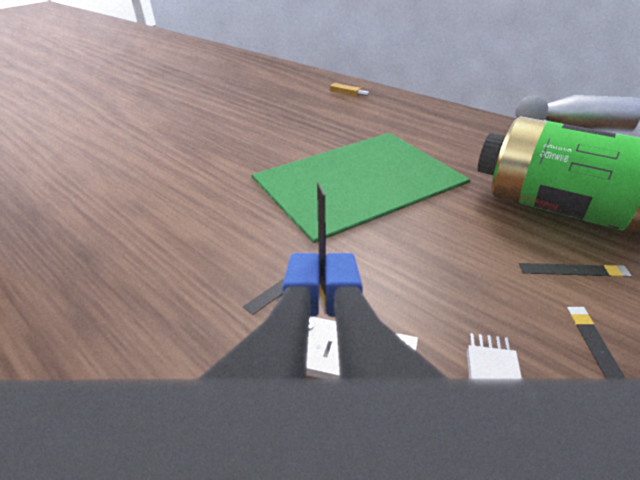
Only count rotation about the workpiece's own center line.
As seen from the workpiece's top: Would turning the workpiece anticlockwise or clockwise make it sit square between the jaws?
Clockwise
